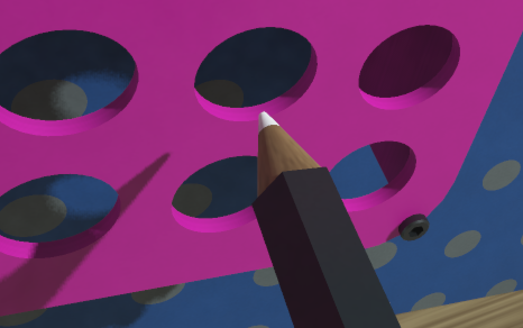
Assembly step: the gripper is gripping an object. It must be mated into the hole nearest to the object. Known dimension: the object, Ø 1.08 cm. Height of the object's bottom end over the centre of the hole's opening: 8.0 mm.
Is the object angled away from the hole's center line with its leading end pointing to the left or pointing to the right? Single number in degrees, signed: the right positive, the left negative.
-1.2

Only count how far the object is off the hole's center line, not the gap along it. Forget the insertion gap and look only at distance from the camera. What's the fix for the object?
Move it away from the camera.

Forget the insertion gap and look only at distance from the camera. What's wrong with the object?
Too close to the camera.

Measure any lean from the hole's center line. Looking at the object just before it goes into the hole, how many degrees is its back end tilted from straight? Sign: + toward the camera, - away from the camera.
+2.3°

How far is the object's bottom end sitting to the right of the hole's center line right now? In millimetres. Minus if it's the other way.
-1.2
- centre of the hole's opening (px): [257, 76]
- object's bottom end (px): [262, 115]
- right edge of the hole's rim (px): [316, 53]
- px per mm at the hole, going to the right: 7.4
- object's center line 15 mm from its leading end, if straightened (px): [295, 202]
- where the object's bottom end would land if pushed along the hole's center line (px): [248, 75]
